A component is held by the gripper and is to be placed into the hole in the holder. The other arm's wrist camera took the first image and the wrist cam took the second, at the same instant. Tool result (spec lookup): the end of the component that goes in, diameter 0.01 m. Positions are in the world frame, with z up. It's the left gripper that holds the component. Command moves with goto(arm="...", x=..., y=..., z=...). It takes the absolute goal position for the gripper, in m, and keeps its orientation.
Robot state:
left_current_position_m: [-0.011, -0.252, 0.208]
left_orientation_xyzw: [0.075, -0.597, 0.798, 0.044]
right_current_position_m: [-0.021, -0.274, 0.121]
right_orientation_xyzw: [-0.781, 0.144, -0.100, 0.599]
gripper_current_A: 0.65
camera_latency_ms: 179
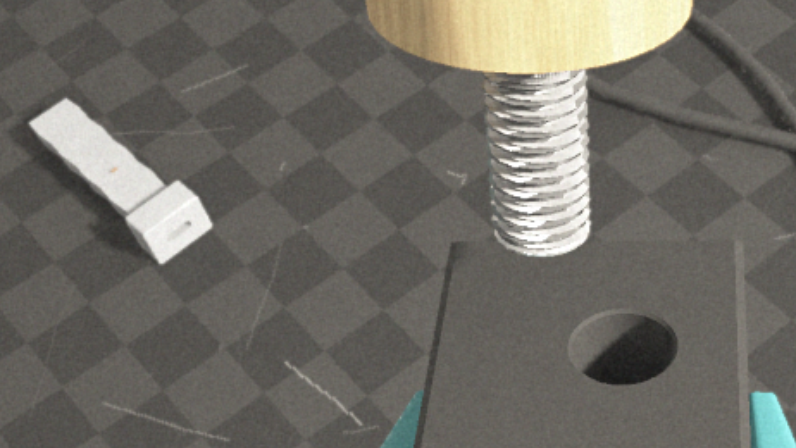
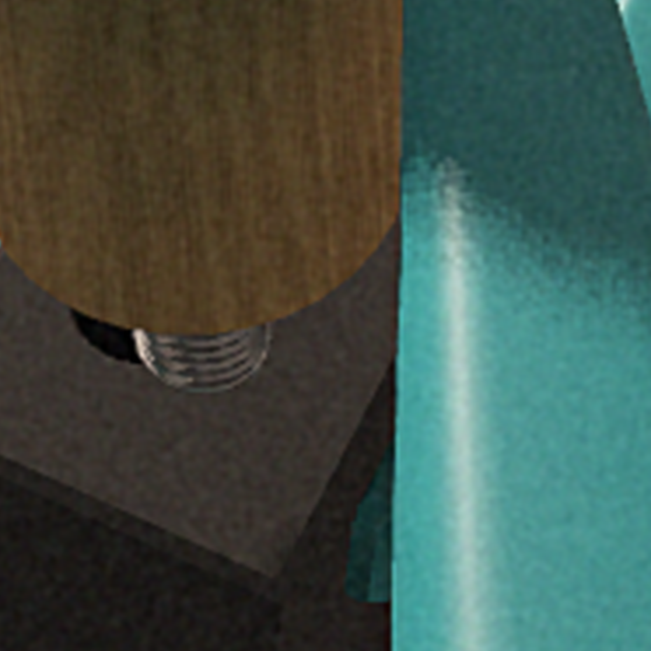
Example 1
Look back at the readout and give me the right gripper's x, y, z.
[-0.021, -0.274, 0.121]

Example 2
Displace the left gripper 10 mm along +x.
goto(arm="left", x=-0.001, y=-0.252, z=0.208)
